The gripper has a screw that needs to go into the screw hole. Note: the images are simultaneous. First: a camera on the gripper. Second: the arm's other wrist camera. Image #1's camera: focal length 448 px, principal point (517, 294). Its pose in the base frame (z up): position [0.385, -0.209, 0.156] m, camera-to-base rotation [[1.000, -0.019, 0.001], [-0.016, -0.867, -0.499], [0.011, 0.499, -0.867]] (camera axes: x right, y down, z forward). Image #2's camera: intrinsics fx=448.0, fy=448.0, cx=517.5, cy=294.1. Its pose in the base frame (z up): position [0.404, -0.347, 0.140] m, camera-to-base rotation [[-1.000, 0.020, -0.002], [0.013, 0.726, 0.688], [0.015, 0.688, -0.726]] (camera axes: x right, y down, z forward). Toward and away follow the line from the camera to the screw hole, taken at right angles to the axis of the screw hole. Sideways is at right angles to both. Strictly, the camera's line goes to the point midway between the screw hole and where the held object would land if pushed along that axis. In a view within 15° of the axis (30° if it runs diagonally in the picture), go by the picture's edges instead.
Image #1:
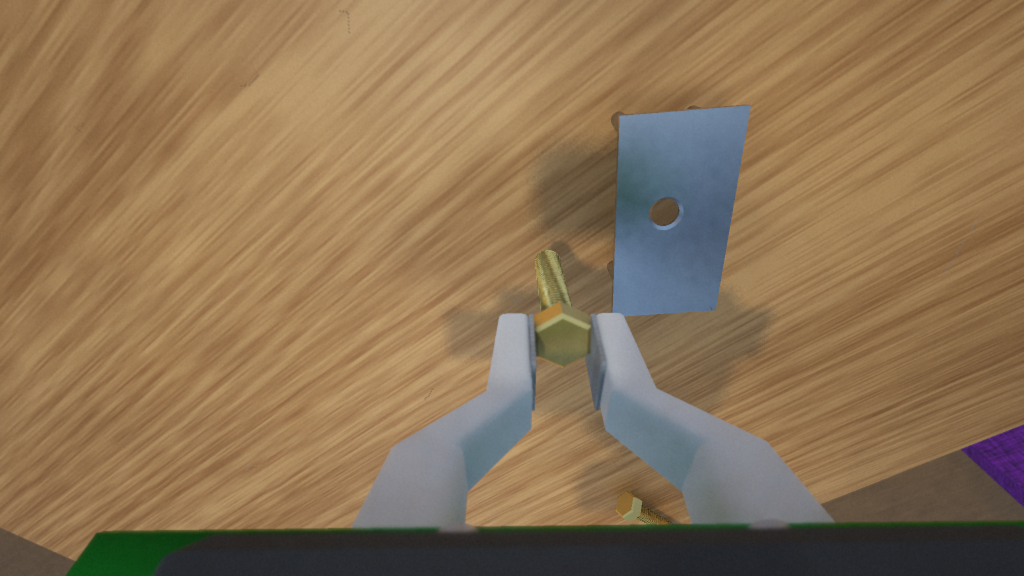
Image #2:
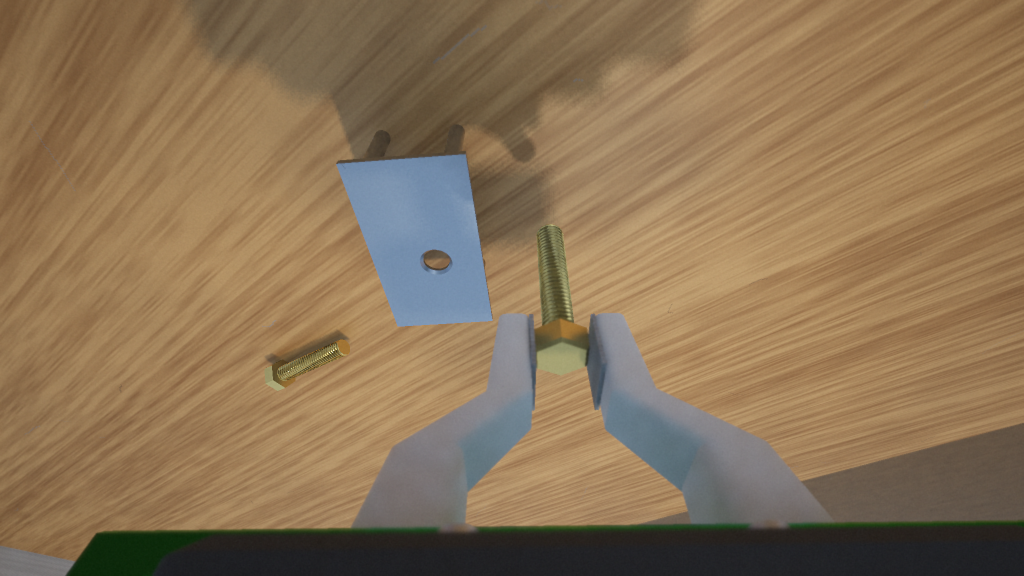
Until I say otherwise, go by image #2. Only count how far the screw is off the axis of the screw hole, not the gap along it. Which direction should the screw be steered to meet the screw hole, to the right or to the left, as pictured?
It should be steered to the left.
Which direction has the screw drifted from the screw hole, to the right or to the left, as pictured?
It has drifted to the right.
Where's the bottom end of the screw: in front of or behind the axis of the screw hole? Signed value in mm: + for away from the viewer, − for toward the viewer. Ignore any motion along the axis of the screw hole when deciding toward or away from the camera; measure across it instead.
-16
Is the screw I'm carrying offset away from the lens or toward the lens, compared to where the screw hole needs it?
It's offset toward the lens.
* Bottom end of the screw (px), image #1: (547, 261)
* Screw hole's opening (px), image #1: (665, 213)
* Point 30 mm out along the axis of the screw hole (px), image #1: (702, 256)
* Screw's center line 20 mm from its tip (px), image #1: (552, 290)
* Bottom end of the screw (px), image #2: (549, 234)
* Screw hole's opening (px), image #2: (436, 262)
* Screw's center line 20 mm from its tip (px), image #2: (554, 281)
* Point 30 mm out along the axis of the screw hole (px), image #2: (423, 332)
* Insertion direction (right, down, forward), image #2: [-0.02, -0.69, 0.73]
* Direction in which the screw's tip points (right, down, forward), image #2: [-0.01, -0.72, 0.70]
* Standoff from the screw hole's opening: 4 mm
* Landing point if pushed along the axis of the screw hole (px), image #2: (548, 226)
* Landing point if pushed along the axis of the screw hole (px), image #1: (546, 255)
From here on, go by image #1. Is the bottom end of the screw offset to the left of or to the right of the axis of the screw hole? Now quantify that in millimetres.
Left, 38 mm
